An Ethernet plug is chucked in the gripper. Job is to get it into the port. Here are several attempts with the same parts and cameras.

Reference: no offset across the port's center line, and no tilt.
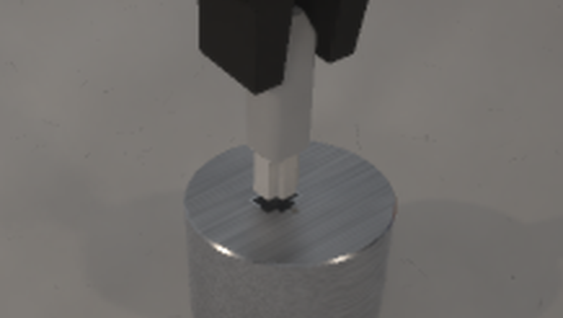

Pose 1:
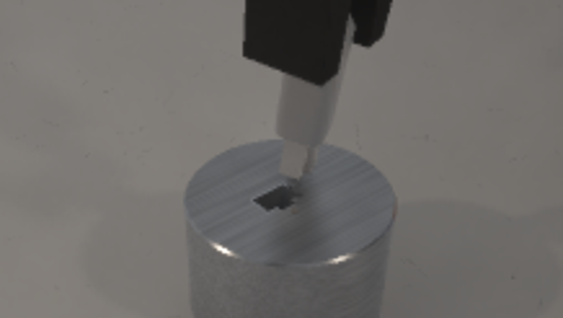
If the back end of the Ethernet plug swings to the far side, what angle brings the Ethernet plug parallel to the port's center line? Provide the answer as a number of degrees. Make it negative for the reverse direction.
10
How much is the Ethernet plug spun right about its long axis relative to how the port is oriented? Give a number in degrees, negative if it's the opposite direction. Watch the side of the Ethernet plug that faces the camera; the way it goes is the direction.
29
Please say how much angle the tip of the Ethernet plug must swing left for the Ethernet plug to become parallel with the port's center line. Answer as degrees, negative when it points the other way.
-6
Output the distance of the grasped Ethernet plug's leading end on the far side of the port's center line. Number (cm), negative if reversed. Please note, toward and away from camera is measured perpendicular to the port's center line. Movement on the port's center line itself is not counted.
1.1

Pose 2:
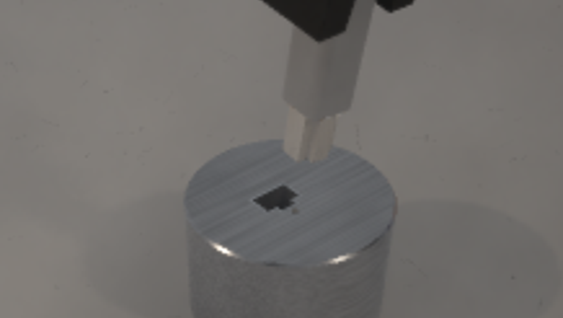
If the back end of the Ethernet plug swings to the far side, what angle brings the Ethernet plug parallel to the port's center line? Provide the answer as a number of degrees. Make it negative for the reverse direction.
1
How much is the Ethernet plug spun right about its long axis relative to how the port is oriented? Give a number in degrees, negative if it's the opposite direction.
-4
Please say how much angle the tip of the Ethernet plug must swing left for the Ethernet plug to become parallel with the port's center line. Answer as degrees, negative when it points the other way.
-6
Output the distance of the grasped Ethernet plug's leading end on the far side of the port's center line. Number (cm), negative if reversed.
-0.8

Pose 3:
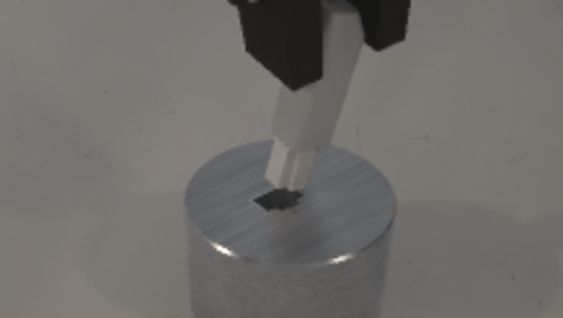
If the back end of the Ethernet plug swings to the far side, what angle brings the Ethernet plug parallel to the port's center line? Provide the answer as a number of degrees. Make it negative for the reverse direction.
-2
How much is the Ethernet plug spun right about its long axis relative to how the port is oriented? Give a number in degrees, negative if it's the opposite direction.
-7
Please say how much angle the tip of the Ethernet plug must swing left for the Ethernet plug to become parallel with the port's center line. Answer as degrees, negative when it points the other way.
-12
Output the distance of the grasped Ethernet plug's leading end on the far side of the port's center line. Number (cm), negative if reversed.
0.5

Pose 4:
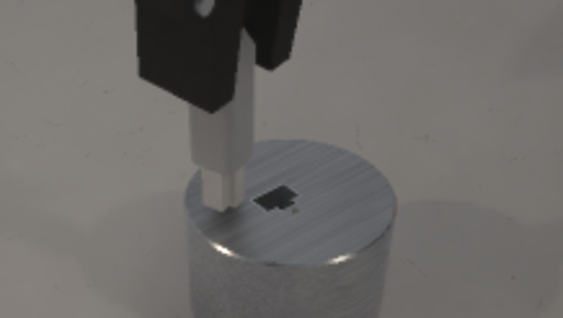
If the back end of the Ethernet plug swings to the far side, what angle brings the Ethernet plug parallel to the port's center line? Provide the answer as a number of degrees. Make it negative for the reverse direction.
4
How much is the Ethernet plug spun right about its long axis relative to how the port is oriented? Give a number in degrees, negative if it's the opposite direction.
20
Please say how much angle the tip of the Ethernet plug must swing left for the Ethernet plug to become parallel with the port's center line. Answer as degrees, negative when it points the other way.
0
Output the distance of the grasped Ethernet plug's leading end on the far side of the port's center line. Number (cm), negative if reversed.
-0.5

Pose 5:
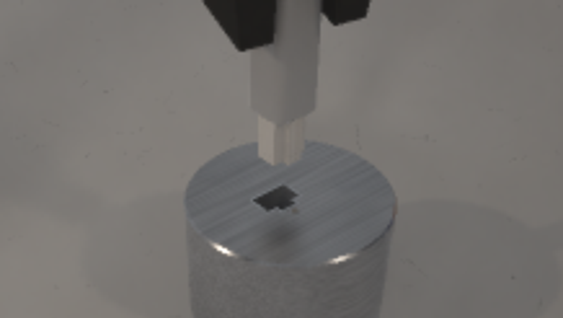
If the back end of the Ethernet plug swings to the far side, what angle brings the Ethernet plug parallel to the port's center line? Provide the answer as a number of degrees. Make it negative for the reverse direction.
1
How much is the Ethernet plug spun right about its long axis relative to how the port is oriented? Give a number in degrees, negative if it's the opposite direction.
0
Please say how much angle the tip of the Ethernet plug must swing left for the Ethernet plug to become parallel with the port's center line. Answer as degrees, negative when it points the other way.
0
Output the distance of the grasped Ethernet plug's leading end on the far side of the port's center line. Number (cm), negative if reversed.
0.2

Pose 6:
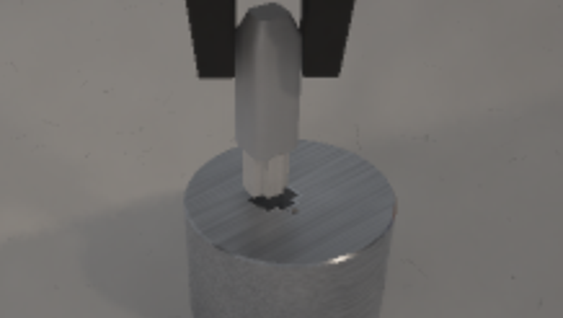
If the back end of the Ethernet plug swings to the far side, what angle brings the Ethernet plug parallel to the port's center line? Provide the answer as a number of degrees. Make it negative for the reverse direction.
0
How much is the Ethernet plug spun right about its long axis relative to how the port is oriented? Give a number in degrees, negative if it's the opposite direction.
-11
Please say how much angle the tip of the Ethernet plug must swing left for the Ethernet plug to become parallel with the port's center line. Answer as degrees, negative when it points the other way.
0
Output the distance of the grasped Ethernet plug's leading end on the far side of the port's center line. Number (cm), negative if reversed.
0.3
